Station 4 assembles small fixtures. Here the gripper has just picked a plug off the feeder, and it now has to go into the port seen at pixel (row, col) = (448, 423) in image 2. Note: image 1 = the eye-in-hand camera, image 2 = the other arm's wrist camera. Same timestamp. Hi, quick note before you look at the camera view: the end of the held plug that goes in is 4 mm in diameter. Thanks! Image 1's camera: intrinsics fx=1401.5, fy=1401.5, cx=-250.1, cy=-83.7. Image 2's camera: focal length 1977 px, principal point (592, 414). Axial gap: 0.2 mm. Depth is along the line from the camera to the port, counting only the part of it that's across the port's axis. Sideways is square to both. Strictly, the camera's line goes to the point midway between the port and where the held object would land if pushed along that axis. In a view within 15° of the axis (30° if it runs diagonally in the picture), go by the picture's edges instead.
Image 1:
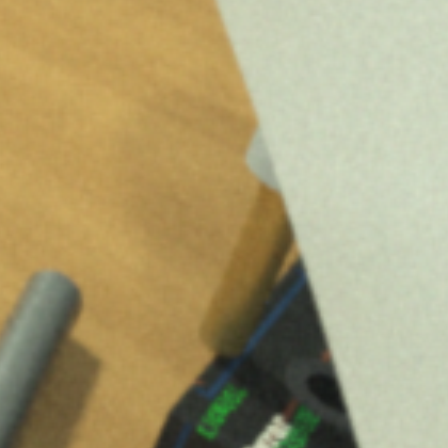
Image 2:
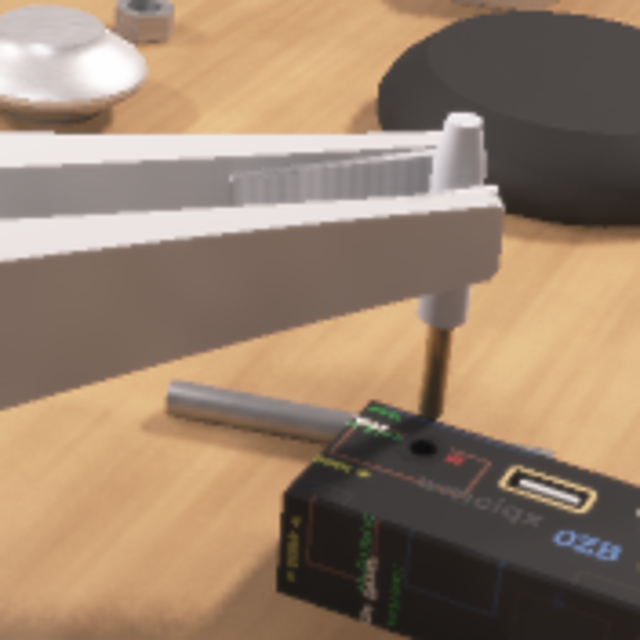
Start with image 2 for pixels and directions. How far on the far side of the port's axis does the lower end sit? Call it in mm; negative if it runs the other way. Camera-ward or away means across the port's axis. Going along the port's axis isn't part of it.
9.6
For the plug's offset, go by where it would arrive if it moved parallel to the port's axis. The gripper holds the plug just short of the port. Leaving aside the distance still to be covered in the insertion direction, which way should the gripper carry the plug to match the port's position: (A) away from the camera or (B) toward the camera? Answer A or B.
B
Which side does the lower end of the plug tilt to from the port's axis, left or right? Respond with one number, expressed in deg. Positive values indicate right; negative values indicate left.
0
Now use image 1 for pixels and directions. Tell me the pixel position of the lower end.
(219, 345)
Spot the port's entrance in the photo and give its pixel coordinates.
(333, 393)
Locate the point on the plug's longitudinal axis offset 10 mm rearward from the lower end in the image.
(259, 253)
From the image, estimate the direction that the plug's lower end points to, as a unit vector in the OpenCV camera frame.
[-0.20, 0.89, 0.41]
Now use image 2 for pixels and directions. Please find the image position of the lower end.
(430, 414)
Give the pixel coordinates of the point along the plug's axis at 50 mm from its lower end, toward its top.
(464, 123)
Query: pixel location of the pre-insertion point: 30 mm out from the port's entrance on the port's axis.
(442, 277)
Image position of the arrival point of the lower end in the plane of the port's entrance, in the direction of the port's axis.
(430, 415)
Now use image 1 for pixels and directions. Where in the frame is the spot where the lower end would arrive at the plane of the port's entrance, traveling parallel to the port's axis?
(218, 347)
